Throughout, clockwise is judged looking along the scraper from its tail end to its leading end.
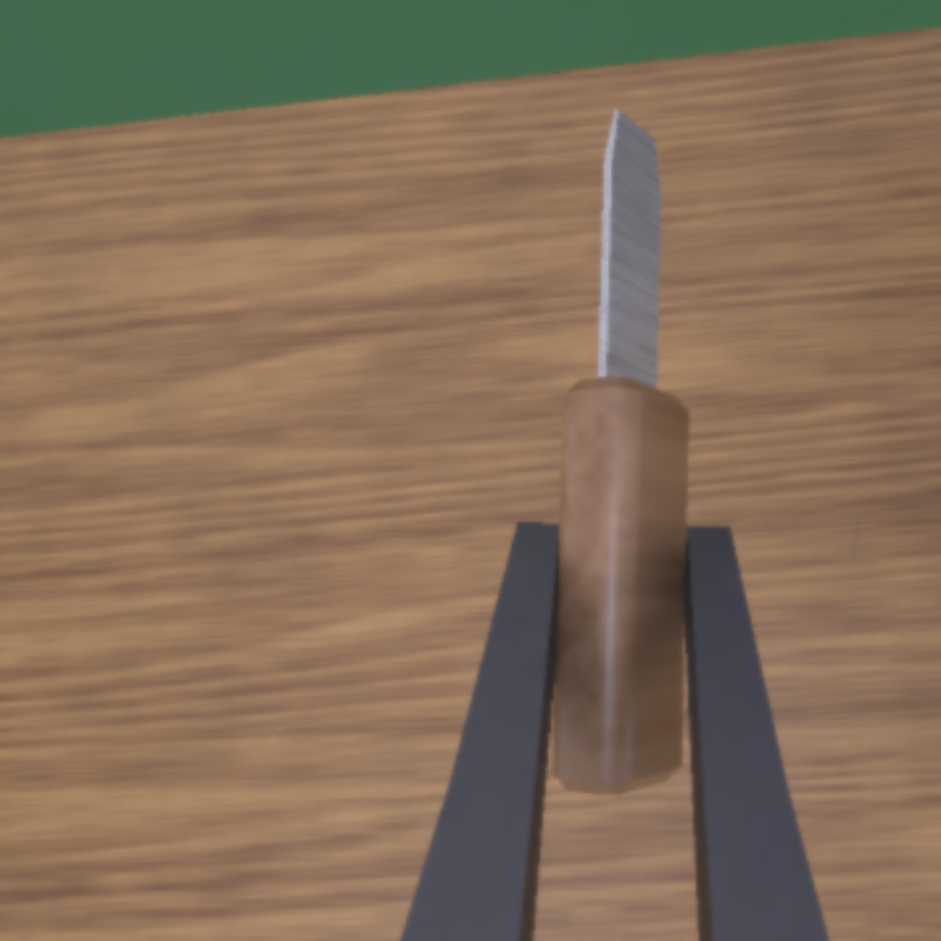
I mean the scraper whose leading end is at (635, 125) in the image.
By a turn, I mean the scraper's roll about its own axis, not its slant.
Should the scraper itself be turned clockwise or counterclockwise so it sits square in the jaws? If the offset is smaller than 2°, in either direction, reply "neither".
clockwise
